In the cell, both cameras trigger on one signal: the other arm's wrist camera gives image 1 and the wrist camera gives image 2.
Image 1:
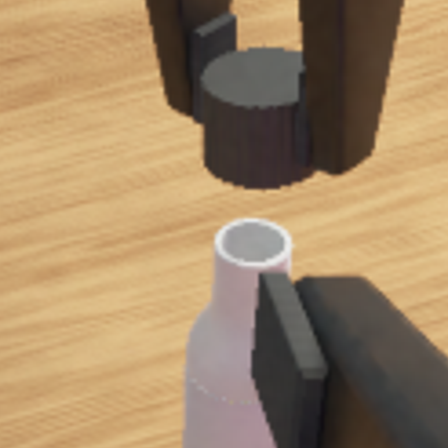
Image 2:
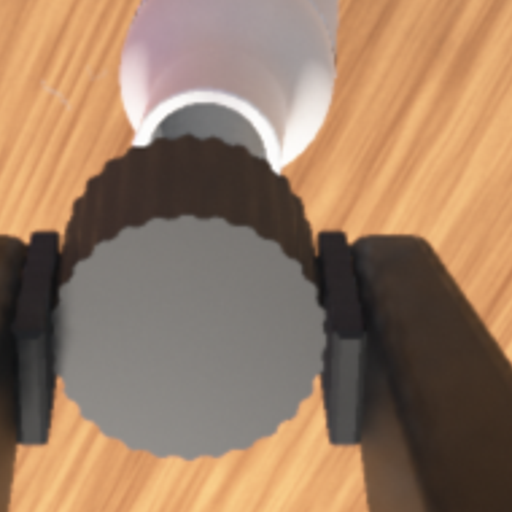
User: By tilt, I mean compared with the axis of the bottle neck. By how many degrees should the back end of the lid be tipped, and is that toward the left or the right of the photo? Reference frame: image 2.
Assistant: 6°, toward the left.
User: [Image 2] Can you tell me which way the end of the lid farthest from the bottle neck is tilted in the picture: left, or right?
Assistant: Right
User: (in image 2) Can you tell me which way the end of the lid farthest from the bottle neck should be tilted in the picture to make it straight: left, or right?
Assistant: Left
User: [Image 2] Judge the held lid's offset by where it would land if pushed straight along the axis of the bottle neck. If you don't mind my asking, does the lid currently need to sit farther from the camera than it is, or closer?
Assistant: closer
